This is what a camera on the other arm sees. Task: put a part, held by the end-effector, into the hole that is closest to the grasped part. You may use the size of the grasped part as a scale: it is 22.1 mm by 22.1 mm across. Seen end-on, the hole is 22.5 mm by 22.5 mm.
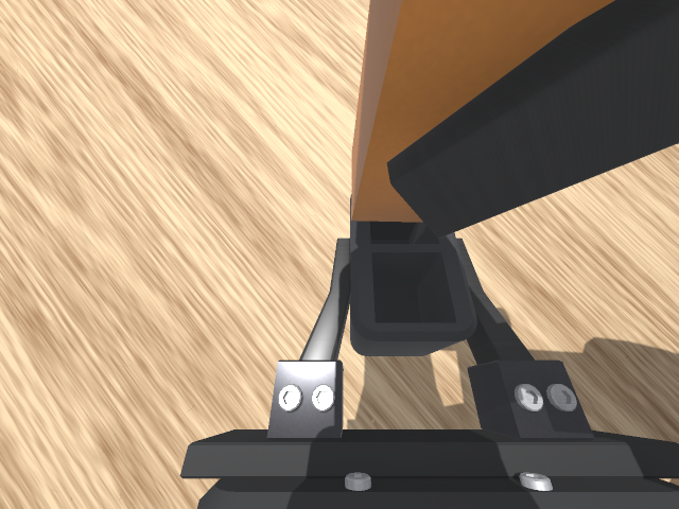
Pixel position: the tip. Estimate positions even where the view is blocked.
(386, 188)
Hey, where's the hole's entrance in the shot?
(401, 216)
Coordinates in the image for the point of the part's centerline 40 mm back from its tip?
(443, 74)
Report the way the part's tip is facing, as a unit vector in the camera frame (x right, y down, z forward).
[-0.05, 0.14, 0.99]
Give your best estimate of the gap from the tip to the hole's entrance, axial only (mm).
11 mm
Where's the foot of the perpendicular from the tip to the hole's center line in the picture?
(408, 194)
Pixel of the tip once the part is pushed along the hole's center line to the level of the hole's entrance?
(382, 210)
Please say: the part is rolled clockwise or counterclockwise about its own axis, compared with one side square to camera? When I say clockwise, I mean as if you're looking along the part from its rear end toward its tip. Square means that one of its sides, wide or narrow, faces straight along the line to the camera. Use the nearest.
counterclockwise
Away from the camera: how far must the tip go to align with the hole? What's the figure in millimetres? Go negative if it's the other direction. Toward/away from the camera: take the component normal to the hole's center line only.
0
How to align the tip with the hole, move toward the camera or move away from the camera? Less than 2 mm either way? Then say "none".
none
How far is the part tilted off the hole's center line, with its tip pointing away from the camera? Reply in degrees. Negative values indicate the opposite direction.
+19
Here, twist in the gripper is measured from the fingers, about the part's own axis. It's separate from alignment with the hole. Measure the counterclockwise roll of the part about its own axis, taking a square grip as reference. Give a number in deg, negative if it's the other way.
+2
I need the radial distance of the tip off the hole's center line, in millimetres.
7 mm
